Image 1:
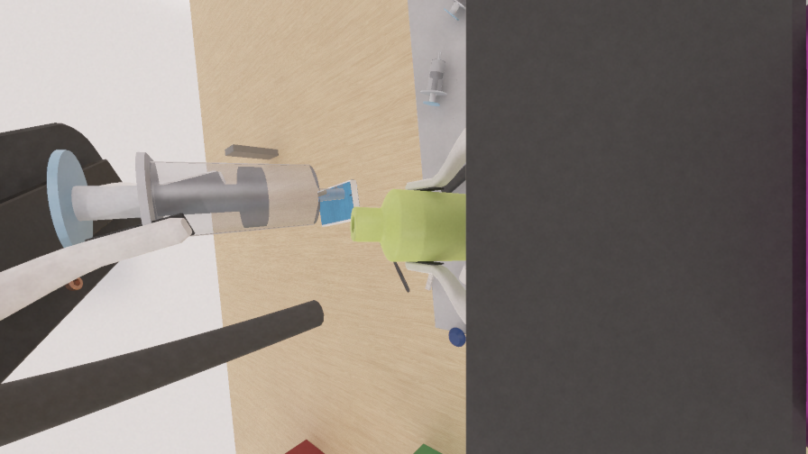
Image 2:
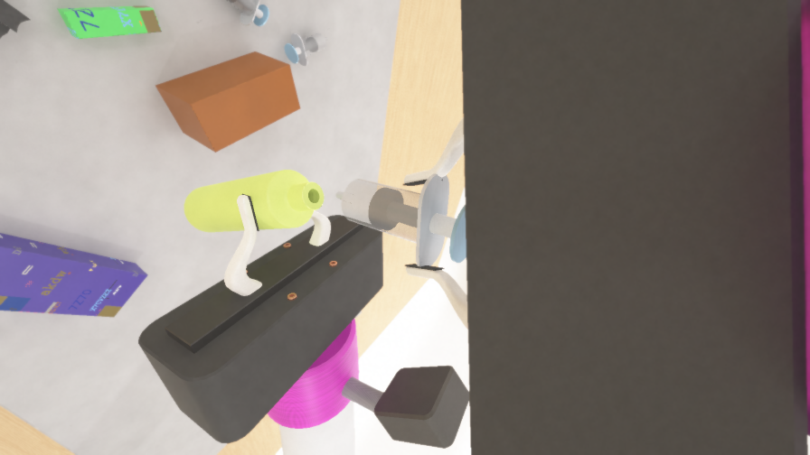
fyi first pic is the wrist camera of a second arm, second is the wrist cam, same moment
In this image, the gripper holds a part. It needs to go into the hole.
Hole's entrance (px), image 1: (353,224)
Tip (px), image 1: (342,193)
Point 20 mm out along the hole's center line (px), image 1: (299,222)
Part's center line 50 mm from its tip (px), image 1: (178,200)
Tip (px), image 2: (338,194)
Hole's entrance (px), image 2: (313,196)
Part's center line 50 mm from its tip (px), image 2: (421,219)
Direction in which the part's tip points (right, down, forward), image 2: [-0.83, -0.26, 0.49]
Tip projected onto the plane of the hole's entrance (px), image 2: (331,195)
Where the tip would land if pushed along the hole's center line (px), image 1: (355,194)
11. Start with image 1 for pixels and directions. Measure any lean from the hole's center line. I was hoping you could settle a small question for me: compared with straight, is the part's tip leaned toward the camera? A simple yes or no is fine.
No
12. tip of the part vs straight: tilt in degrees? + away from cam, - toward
+16°
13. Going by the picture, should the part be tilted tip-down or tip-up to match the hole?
tip-down
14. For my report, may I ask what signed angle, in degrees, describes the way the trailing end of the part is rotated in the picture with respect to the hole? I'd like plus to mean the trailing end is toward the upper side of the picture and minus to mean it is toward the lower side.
-6°
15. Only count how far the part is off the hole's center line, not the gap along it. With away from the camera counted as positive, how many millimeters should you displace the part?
3.3 mm
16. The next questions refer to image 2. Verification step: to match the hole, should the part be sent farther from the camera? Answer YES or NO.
NO
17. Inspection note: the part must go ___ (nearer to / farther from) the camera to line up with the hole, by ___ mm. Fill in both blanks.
Nearer to, 12.0 mm
